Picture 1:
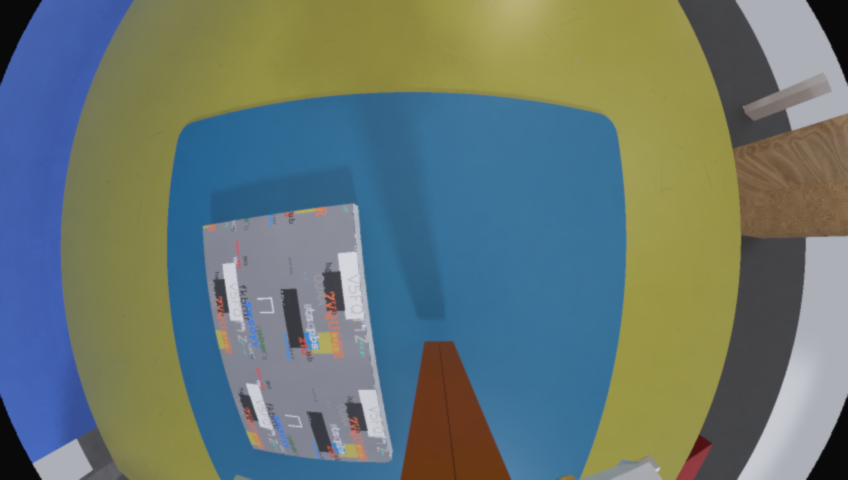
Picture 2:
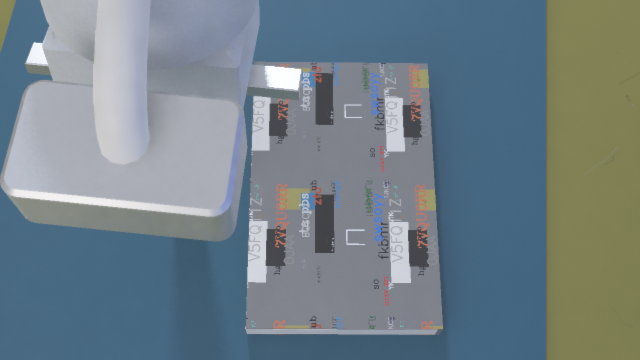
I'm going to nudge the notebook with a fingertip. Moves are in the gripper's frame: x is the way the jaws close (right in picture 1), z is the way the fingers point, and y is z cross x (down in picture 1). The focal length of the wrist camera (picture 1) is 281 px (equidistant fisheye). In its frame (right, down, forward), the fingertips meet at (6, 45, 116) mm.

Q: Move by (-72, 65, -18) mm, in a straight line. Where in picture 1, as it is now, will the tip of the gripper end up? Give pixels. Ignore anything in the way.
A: (300, 450)

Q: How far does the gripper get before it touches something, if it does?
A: About 30 mm
